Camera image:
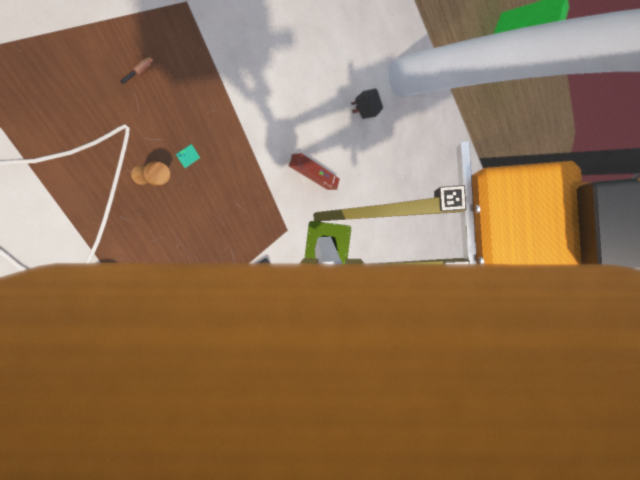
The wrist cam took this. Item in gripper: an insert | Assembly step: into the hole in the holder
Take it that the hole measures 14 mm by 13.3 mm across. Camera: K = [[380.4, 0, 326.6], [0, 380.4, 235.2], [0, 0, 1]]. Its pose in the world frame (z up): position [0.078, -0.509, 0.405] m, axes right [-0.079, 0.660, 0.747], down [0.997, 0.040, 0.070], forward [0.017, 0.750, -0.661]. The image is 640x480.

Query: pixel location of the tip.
(324, 245)
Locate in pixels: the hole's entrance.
(327, 245)
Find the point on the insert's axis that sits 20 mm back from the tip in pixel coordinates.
(326, 251)
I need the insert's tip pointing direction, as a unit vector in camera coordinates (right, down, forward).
[-0.05, -0.14, 0.99]
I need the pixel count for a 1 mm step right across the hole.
1.5
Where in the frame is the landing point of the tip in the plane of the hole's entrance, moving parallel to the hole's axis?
(325, 243)
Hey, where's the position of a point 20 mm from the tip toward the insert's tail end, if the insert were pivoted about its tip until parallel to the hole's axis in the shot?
(324, 247)
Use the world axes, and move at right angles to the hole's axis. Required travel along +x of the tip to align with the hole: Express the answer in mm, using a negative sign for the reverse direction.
+0.8
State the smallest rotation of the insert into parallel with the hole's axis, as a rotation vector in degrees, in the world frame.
[4, -4, -5]
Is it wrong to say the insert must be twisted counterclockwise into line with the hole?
Yes
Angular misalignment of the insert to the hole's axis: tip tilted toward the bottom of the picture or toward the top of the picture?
Up
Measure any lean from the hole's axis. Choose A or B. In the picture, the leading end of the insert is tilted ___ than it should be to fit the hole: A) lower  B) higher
B
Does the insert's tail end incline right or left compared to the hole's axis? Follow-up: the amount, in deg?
3° right
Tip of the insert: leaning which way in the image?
Left
